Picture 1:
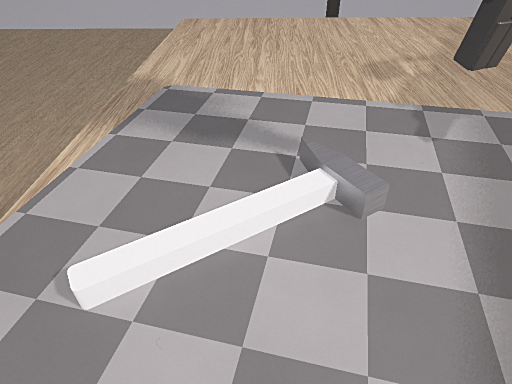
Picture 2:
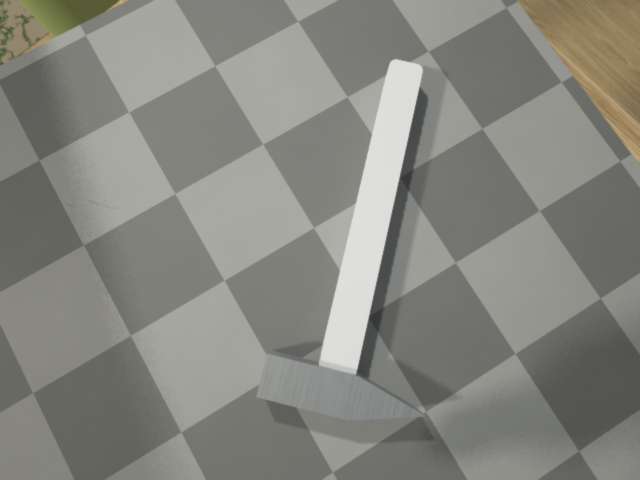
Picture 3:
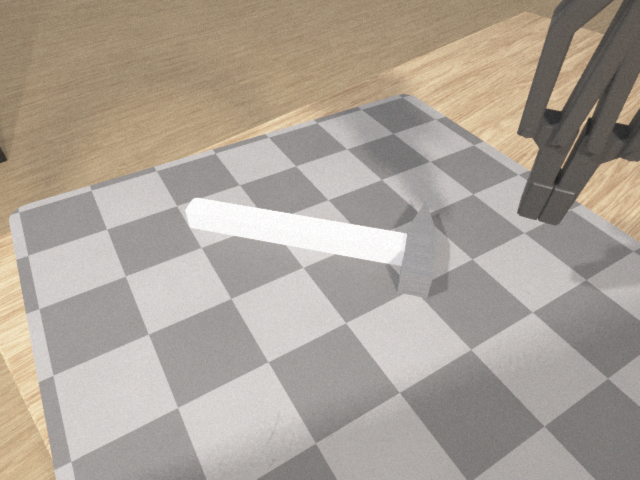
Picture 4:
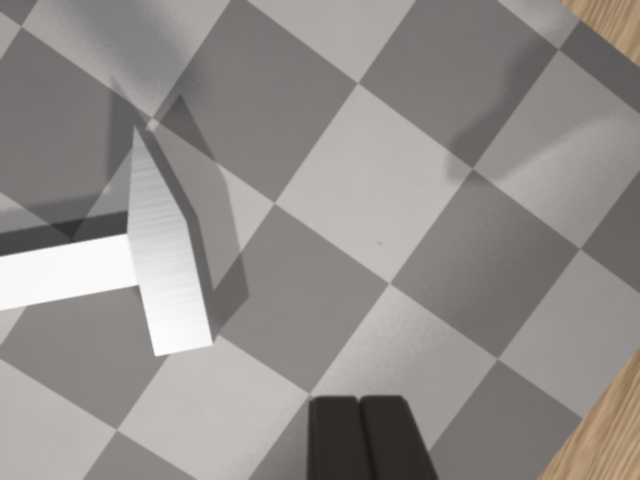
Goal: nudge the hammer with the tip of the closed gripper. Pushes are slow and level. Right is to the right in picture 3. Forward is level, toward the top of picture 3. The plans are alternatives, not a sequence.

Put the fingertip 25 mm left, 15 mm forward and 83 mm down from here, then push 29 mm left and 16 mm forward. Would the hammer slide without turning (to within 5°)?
No

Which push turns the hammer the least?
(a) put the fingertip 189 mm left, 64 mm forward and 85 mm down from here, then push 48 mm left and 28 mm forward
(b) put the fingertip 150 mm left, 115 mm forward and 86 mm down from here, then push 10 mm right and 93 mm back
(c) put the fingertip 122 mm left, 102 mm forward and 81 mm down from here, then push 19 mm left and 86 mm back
(a)

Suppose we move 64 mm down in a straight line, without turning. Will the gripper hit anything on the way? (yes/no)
no
